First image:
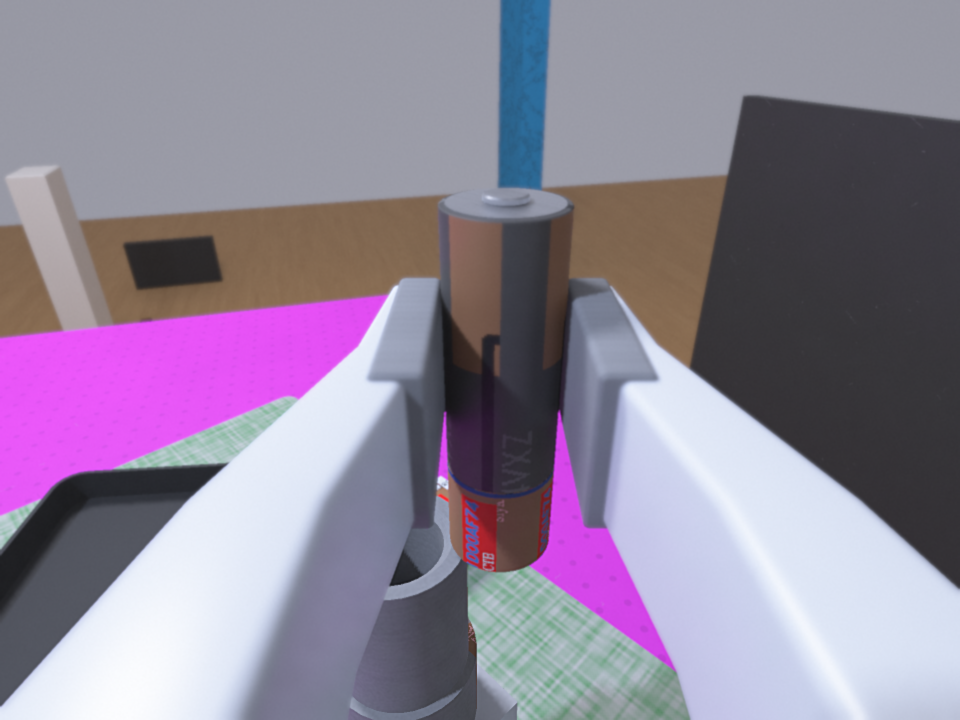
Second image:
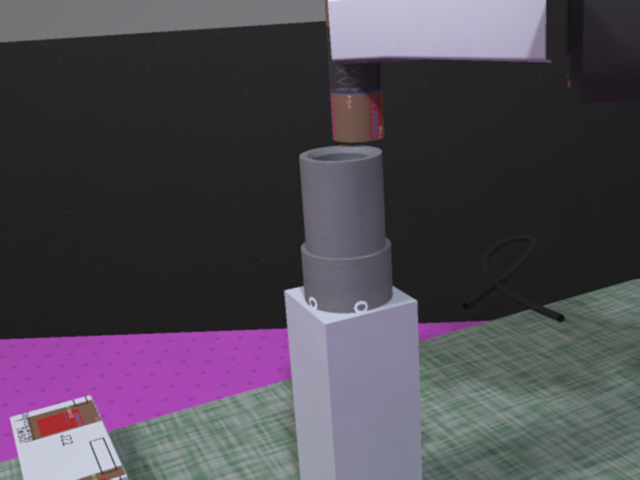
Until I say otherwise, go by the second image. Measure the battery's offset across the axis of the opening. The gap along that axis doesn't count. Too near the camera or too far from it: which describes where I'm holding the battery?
Too far from it.

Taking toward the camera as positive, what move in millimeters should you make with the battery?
21.5 mm

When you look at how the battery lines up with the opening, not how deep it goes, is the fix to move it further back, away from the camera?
No

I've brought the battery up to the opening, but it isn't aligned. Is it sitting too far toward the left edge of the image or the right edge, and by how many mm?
The right edge, 7.5 mm
